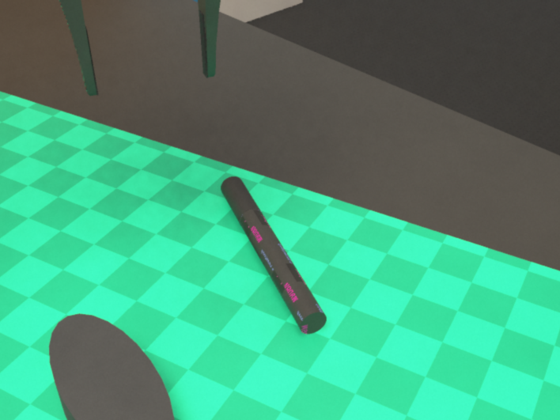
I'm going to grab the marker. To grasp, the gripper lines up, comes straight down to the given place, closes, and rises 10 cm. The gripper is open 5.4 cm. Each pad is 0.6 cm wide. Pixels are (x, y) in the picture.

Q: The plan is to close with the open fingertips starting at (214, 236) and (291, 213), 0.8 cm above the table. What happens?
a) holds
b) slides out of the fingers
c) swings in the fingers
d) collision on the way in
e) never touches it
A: a
